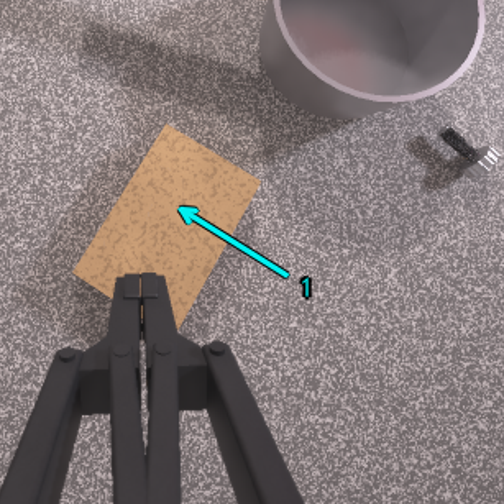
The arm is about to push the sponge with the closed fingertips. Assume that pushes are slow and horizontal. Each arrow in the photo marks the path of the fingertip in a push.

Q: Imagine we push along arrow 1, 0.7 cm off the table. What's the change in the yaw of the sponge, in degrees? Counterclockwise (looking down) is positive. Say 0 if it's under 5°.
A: 17
